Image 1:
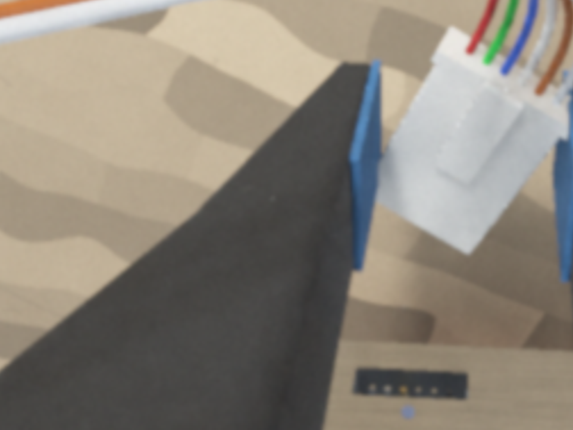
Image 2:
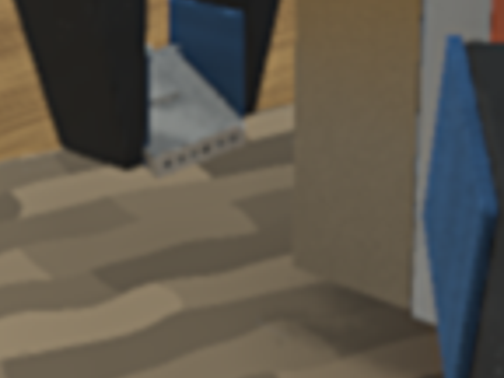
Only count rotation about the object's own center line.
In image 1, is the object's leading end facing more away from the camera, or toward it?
away

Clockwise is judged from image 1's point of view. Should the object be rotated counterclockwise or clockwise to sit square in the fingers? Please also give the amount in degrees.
16 degrees counterclockwise

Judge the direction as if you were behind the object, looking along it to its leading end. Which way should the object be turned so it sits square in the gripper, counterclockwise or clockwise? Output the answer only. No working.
counterclockwise

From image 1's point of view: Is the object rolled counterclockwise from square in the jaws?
no

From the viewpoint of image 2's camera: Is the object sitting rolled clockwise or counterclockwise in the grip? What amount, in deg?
16 degrees counterclockwise
